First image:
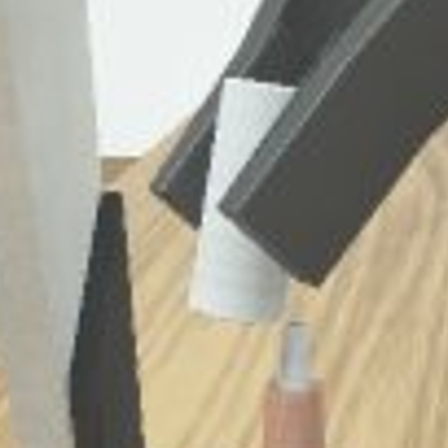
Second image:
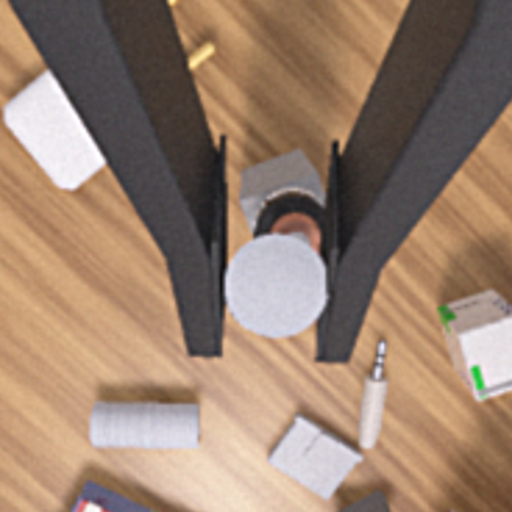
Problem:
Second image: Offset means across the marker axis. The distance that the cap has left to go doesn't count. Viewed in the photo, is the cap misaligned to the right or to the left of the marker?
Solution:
Left

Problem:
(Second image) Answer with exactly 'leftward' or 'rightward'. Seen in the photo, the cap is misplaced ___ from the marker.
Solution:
leftward

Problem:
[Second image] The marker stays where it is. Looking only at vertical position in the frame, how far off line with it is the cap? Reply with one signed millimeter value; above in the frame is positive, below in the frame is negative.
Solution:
-8 mm

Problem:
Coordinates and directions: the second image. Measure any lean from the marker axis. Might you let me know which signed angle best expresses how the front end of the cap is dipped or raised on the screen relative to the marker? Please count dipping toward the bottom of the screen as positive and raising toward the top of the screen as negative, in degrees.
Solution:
+10°

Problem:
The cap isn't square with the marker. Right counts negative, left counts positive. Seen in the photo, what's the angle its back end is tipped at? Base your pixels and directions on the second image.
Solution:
-3°

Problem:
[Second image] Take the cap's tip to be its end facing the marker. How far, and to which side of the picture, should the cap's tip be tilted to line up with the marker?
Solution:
3° to the right

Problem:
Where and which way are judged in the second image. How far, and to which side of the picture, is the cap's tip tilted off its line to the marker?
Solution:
3° to the left
